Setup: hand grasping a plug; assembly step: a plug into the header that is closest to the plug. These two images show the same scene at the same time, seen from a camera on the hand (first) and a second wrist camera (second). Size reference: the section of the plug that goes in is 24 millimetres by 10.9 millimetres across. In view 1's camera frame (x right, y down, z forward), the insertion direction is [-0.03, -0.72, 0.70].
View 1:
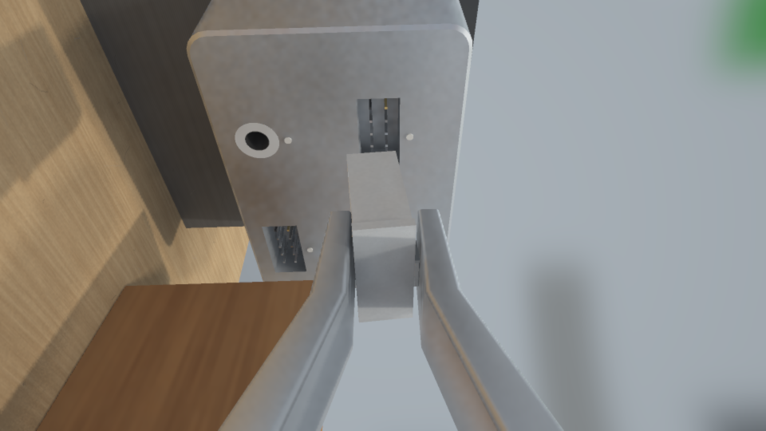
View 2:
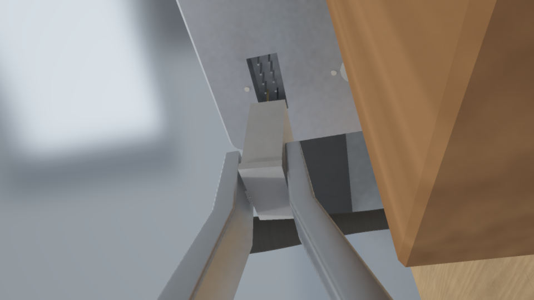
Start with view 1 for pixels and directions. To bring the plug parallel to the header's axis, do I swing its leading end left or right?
Right

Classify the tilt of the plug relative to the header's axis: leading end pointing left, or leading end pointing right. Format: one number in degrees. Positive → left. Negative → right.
4.9

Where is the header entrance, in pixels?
(379,137)

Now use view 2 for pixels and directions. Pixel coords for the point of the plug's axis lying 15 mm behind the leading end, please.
(272,163)

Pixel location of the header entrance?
(268,84)

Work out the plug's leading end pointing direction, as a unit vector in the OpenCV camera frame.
[0.07, -0.75, 0.66]

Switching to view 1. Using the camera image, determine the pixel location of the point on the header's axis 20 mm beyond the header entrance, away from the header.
(380,185)

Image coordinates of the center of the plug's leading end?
(372,195)

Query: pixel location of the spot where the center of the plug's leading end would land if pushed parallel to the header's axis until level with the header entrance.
(371,131)

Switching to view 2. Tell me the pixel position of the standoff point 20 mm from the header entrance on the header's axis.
(268,114)

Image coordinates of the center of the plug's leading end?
(274,128)

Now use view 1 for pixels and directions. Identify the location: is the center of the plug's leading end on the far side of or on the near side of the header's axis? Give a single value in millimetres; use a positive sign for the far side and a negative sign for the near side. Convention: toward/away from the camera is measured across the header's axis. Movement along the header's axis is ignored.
-2.1

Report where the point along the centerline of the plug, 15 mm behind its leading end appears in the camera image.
(378,237)

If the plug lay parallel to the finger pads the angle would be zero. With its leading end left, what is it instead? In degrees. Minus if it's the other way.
5.6

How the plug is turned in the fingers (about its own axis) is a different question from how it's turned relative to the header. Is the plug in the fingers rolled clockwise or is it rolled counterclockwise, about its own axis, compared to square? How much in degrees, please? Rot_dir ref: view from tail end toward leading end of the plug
Clockwise, 0.1°

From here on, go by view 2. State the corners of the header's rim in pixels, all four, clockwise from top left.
(246,58), (276,52), (288,108), (261,113)

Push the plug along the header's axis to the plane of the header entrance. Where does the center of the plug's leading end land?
(274,88)

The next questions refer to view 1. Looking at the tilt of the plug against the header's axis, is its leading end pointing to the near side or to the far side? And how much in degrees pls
Far side, 6.7°

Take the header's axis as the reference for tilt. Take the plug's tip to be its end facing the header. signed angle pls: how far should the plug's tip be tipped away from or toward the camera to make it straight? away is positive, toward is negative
-6.7°

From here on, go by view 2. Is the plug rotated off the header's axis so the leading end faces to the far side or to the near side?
Near side
